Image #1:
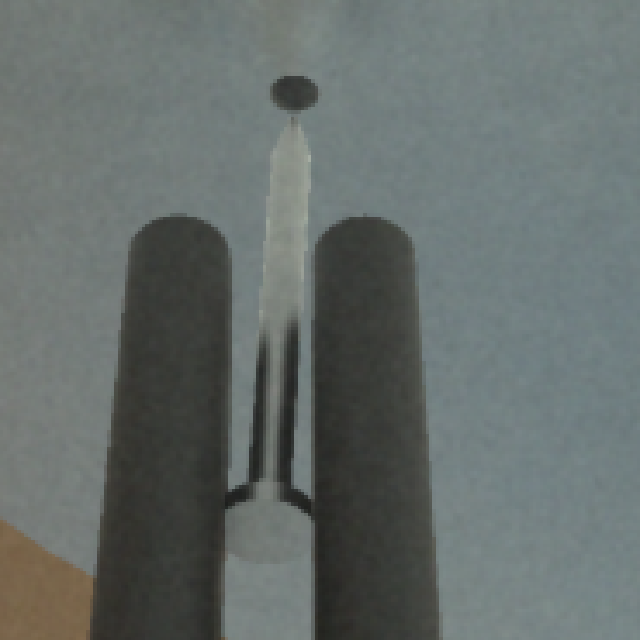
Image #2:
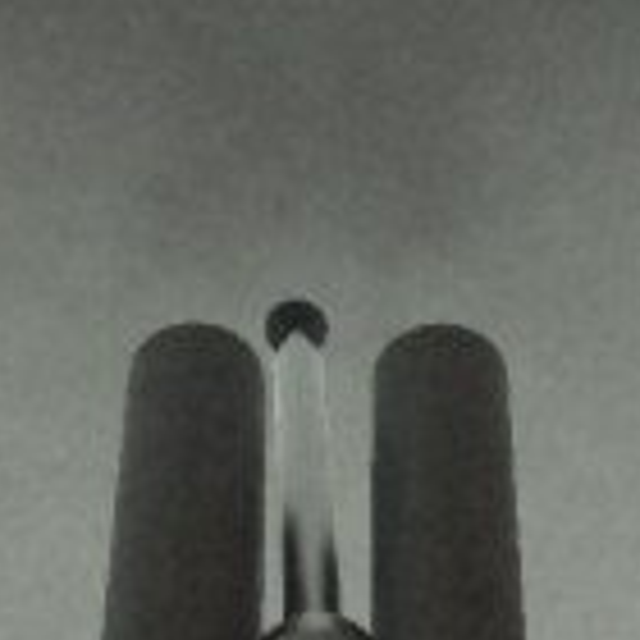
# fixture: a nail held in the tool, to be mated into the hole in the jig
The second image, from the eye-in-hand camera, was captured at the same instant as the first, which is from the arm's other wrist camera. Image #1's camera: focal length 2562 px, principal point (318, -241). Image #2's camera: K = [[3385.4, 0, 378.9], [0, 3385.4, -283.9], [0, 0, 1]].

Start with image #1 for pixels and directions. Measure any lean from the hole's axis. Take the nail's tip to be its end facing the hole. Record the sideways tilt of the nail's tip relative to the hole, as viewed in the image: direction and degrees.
Right, 2°
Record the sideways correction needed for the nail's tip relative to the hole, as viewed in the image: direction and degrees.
Left, 2°
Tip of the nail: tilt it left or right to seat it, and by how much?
Left by 2°
